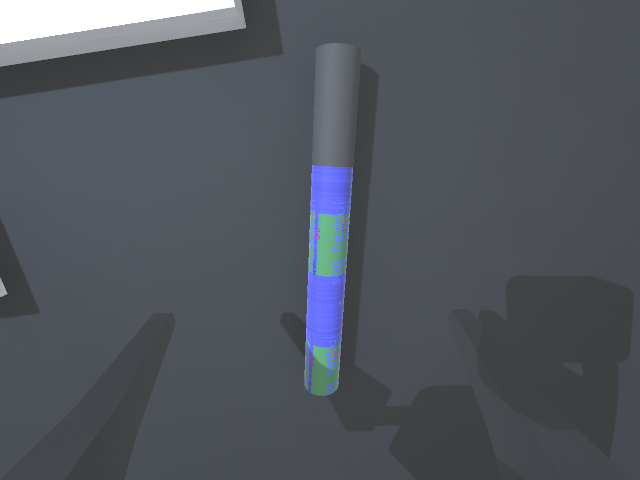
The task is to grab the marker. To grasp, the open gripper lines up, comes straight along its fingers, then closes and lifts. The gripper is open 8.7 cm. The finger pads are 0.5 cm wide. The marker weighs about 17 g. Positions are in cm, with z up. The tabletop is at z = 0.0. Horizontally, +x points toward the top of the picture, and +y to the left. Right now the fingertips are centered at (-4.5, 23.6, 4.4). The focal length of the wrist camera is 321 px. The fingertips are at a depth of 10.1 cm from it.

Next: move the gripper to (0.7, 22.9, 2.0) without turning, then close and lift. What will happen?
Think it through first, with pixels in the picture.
Open fingertips: (206, 145) and (455, 145)
Their height above the table: 2.0 cm
Way in: clear.
Between the pads: nothing. They close 0.3 cm short of it.
Answer: The fingers miss it, and close on air.
